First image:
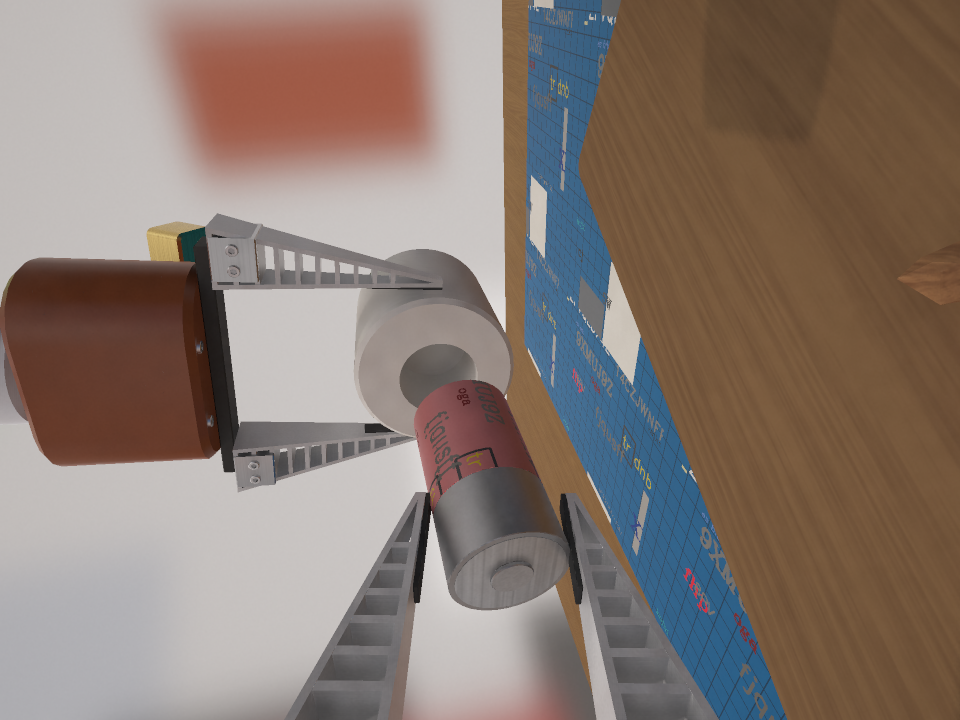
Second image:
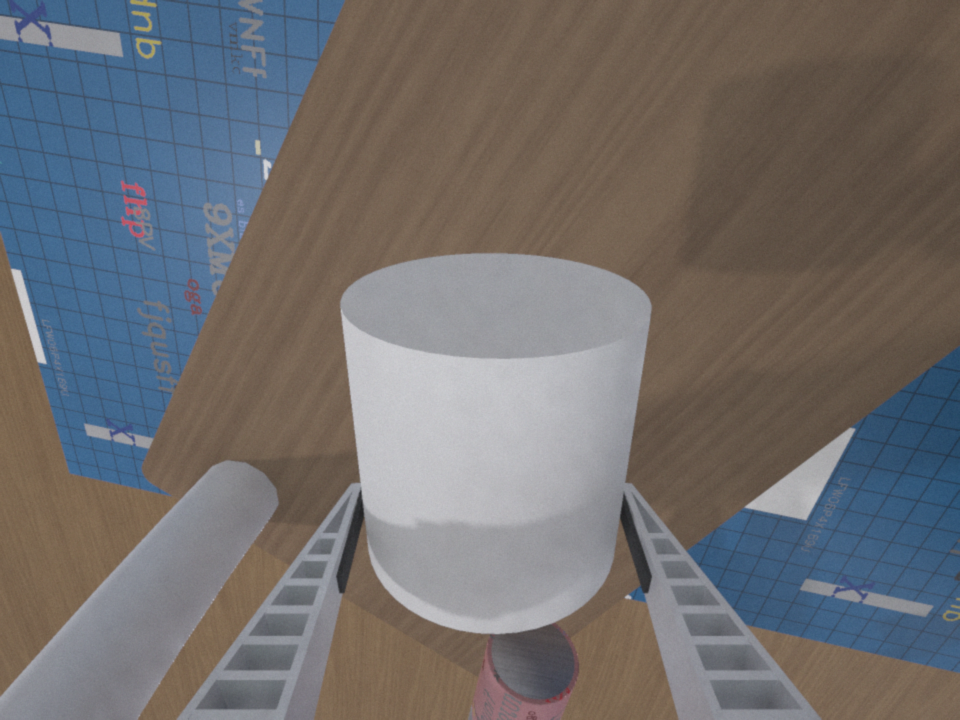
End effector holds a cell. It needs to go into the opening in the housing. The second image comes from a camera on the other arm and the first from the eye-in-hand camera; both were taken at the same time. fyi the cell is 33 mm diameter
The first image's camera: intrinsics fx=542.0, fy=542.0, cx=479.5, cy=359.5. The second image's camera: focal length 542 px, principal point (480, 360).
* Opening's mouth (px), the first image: (439, 379)
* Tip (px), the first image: (461, 417)
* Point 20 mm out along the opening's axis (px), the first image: (444, 402)
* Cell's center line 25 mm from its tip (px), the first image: (478, 470)
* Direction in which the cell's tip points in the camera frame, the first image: [-0.24, -0.58, 0.78]
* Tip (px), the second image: (533, 655)
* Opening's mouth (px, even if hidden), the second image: (483, 528)
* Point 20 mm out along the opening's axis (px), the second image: (483, 575)
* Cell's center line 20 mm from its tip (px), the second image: (522, 686)
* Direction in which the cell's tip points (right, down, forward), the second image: [0.14, -0.85, -0.50]
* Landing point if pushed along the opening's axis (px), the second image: (542, 528)
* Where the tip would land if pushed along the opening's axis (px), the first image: (441, 343)

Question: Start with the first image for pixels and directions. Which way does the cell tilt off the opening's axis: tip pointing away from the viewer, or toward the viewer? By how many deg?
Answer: 9° toward

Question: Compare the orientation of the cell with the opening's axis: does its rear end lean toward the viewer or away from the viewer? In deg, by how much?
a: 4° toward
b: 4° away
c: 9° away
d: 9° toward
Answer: c

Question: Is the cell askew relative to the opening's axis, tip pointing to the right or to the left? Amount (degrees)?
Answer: 2° left

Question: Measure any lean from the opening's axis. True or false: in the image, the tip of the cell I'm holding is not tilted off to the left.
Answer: False

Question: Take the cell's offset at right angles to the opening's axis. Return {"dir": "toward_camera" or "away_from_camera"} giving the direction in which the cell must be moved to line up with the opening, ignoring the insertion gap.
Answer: {"dir": "away_from_camera"}

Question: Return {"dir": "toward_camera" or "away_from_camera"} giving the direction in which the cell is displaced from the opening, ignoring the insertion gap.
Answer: {"dir": "toward_camera"}

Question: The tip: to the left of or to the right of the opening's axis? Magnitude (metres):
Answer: 0.0049 m right
